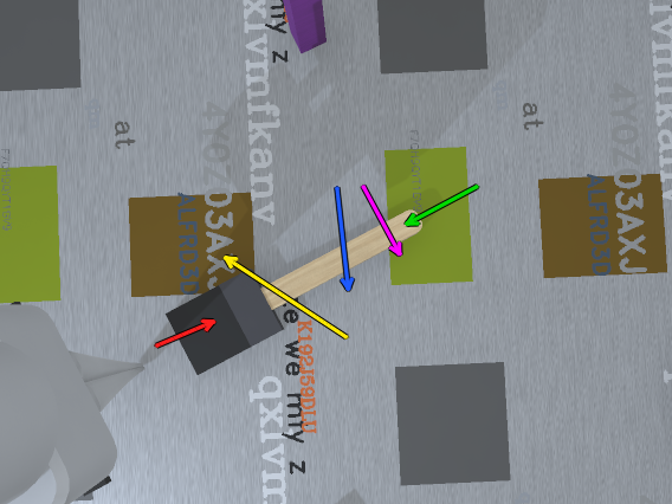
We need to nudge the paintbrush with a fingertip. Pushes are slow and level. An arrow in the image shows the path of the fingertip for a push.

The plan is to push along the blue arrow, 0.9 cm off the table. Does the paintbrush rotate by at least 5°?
Yes
